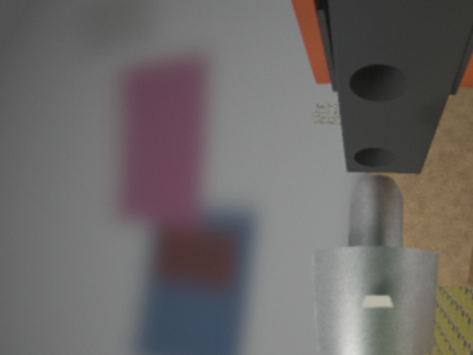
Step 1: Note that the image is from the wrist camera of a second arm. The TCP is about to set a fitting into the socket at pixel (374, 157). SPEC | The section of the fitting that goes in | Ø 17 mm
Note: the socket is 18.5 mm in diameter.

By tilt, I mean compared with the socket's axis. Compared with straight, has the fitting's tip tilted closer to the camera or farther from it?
Closer to the camera.
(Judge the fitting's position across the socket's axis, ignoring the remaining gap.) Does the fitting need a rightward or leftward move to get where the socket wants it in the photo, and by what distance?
Leftward, 1 mm
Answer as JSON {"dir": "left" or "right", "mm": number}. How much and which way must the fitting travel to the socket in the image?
{"dir": "left", "mm": 1}
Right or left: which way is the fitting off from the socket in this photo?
It's off to the right.
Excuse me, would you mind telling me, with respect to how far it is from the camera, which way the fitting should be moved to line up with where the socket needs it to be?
Farther from the camera
